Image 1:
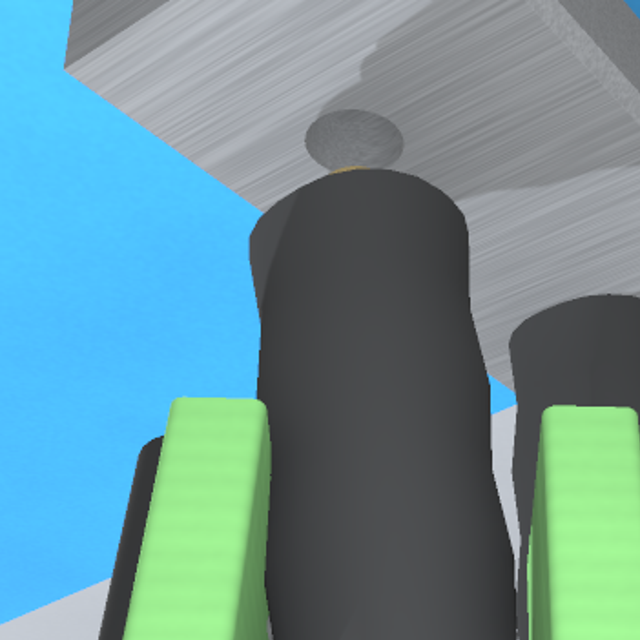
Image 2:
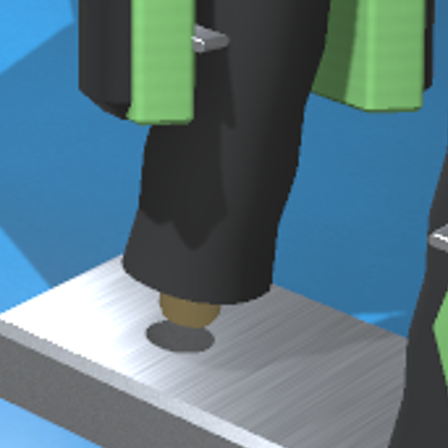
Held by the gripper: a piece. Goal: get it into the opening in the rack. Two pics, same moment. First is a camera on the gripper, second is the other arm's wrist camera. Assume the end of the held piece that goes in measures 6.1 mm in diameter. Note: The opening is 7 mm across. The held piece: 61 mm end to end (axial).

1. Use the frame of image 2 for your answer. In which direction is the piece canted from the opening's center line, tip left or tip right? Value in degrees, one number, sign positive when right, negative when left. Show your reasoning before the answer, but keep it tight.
Tip at x=186, y=317
30 mm back along its center line: x=246, y=36
If it were straight, that would be at x=222, y=42
The difference has a component of 23.6 px right
At about 10.7 px/mm, that's 23.6 / 10.7 = 2.2 mm
Its rear end leans asin(2.2 / 30) = 4° that way, so its tip points left
Answer: -4

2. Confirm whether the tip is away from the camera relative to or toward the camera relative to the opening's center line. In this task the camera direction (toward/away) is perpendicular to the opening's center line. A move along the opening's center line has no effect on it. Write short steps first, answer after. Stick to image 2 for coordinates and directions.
Image 2: tip at x=186, y=317, opening at x=179, y=336
Image 1: tip at x=353, y=190, opening at x=354, y=143
Let g be the gap along the axis, d the offset away from image 2's camera, and s the offset to the right in image 2
s ≈ 0.4 mm
In image 2 it looks 2.0 mm out along the axis: 0.88 g + 0.47 d = 2.0
In image 1 it looks 3.2 mm out along the axis: 0.77 g - 0.61 d + 0.18 s = 3.2
Solving: g = 3.0 mm, d = -1.3 mm
Answer: Toward

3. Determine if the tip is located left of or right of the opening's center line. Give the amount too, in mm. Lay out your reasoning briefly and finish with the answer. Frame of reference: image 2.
Tip at x=186, y=317, opening at x=179, y=336
Gap along the axis ≈ 3.0 mm
Pushed straight in, it lands at x=183, y=343
Its miss has a component of 4.5 px right
Scale that way ≈ 10.05 px/mm
Offset = 4.5 / 10.05 = 0.4 mm
Answer: Right, 0.4 mm

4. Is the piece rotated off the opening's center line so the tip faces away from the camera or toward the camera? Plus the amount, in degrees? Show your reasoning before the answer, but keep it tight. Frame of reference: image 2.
If it were straight, the piece would be seen about 62° from end-on
It's seen about 67° from end-on
Its rear end leans 67 - 62 = 5° away from the camera, so its tip points toward the camera
Answer: Toward, 5 degrees
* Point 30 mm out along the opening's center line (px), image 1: x=342, y=531
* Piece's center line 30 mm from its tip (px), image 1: x=389, y=571
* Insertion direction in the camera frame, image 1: [0.00, -0.91, 0.42]
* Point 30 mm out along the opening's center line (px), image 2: x=214, y=66
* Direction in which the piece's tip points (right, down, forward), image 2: [-0.11, 0.92, 0.39]
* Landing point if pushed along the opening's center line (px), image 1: x=354, y=156

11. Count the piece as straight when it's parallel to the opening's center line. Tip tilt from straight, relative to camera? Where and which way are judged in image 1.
4° away from the camera.

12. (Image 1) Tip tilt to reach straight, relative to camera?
4° toward the camera.
